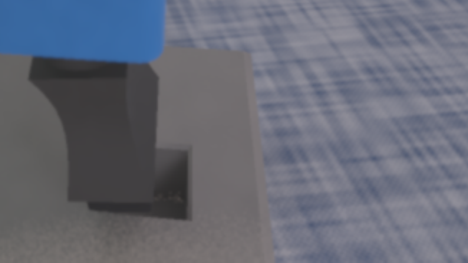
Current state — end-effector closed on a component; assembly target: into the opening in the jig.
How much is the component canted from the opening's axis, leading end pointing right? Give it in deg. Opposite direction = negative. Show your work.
Leading end at x=126, y=180
20 mm back along its center line: x=102, y=81
If it were straight, that would be at x=127, y=51
The difference has a component of 23.4 px left
At about 8.47 px/mm, that's 23.4 / 8.47 = 2.8 mm
Its back end leans asin(2.8 / 20) = 8° that way, so its leading end points right
Answer: 8

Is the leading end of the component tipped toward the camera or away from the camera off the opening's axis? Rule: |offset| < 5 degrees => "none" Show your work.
Leading end at x=126, y=180
20 mm back along its center line: x=102, y=81
If it were straight, that would be at x=127, y=51
The difference has a component of 25.4 px toward the camera
At about 5.03 px/mm, that's 25.4 / 5.03 = 5.0 mm
Its back end leans asin(5.0 / 20) = 14° that way, so its leading end points away from the camera
Answer: away

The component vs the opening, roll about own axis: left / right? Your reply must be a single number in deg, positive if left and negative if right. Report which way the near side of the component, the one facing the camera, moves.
1

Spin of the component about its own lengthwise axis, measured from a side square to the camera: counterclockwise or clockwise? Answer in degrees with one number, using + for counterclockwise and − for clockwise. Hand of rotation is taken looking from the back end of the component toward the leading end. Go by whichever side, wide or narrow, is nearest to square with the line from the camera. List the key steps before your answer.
Across its leading end, its midline runs from x=104, y=180 to x=149, y=180
Square to the camera, that would run from x=104, y=185 to x=148, y=175
So it's rolled about 16° clockwise
Answer: -16

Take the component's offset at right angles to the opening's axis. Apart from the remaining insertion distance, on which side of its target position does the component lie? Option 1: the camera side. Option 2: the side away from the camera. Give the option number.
1

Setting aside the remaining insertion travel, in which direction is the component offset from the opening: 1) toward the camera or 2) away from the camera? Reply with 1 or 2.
1
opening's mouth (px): x=154, y=177
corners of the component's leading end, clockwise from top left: x=107, y=150, x=150, y=150, x=147, y=213, x=101, y=212
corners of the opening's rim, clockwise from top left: x=125, y=142, x=188, y=147, x=187, y=217, x=117, y=211
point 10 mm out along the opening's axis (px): x=156, y=116
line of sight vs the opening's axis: 48 degrees
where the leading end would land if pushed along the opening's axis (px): x=126, y=190
